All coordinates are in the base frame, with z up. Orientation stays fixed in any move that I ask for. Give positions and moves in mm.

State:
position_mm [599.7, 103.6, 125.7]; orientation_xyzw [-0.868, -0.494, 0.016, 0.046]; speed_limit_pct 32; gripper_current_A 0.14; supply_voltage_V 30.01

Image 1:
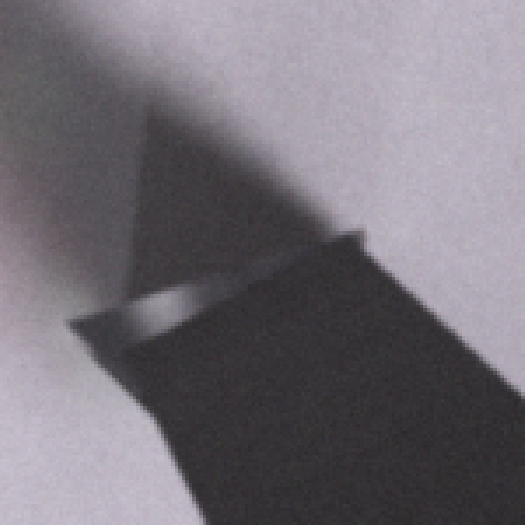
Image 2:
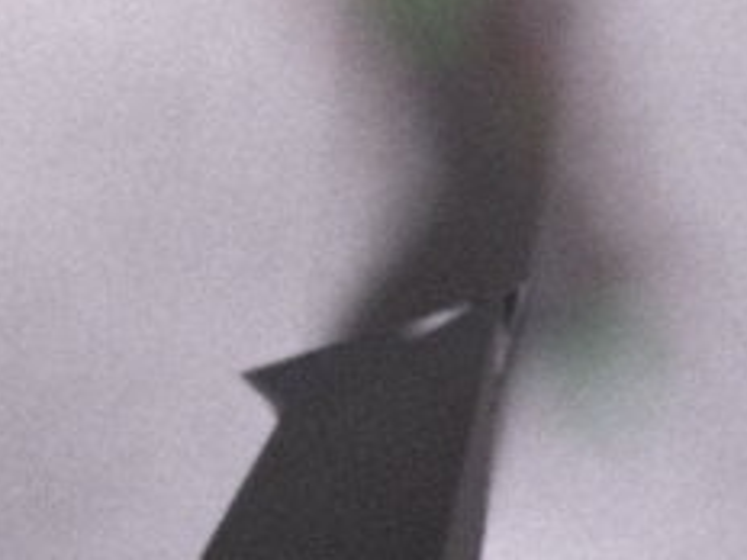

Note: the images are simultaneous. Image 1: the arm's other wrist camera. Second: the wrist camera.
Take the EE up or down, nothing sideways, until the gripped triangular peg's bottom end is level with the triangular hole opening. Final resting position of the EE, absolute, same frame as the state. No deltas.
[599.7, 103.6, 125.5]
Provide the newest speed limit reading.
32%
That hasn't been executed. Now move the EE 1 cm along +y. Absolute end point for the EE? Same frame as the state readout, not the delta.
[599.7, 113.6, 125.7]
